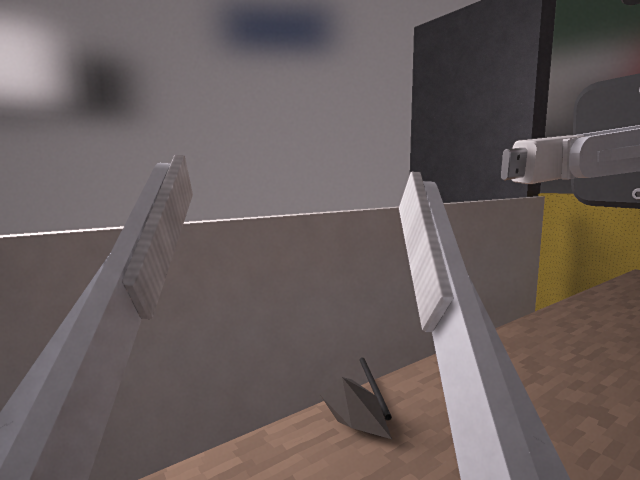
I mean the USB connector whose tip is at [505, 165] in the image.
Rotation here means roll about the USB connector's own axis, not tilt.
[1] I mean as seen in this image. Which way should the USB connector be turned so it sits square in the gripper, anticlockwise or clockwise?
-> anticlockwise
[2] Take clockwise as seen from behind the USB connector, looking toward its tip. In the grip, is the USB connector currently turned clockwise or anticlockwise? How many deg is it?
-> anticlockwise, 6°
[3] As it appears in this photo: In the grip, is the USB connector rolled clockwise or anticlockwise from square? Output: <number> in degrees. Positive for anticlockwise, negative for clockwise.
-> -6
